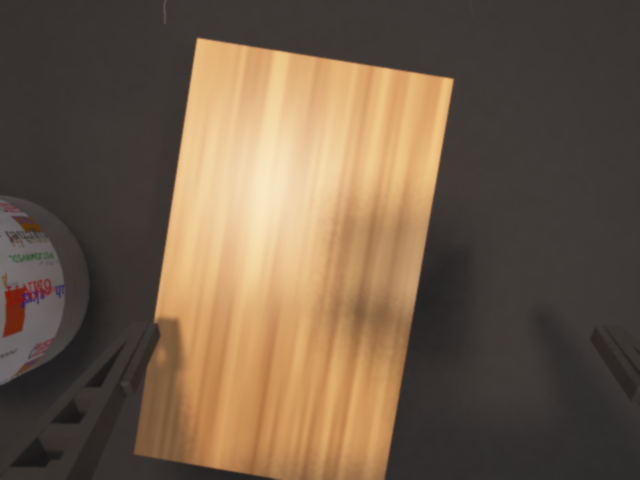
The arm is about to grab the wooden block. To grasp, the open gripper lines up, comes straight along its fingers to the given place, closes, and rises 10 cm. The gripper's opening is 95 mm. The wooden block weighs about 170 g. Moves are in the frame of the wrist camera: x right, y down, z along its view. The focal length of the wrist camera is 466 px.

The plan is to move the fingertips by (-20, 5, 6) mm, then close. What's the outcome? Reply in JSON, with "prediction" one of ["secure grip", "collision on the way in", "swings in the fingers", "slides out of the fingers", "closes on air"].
{"prediction": "closes on air"}

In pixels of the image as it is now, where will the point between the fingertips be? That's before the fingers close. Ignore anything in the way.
(286, 346)

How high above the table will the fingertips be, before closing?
48 mm
